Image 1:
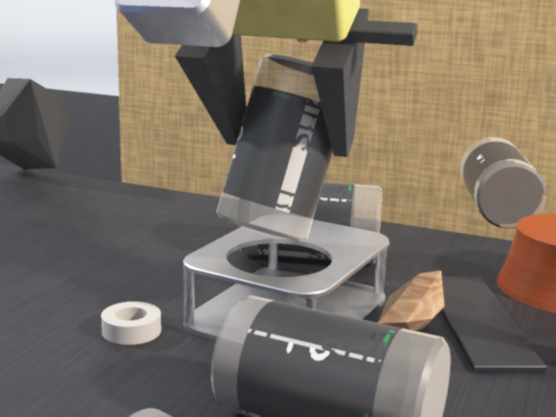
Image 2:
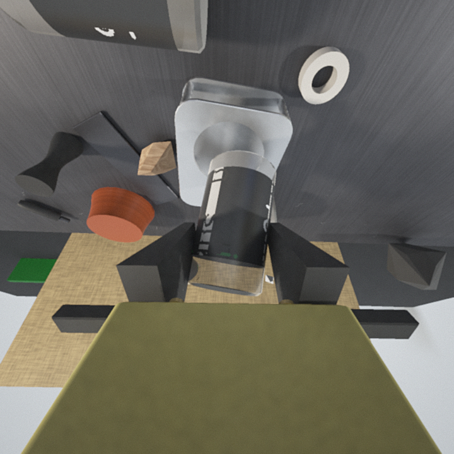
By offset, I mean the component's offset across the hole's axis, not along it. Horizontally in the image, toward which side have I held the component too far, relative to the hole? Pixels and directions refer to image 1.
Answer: The left.
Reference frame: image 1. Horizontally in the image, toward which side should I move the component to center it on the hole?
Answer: The right.
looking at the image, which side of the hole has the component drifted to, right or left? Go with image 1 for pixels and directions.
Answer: left
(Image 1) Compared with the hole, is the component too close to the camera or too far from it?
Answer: Too far
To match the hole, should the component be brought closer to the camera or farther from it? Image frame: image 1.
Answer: Closer
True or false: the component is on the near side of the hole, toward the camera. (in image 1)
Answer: False
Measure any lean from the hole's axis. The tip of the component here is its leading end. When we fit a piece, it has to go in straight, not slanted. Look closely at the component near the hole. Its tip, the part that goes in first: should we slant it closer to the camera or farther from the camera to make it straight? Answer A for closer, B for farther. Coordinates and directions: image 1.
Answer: B
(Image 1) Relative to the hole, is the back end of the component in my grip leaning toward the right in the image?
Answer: Yes
